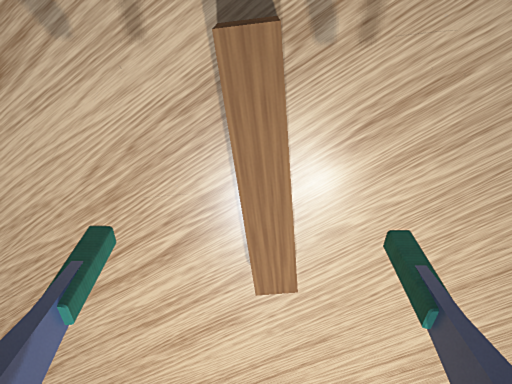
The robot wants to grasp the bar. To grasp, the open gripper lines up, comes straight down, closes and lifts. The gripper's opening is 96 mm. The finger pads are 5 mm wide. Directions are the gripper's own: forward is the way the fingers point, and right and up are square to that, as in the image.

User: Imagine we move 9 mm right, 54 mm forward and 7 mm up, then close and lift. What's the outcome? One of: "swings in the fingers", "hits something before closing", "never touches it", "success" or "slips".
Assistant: never touches it

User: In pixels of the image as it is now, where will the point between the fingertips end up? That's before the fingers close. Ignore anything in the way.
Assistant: (270, 152)

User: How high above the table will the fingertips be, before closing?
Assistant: 25 mm
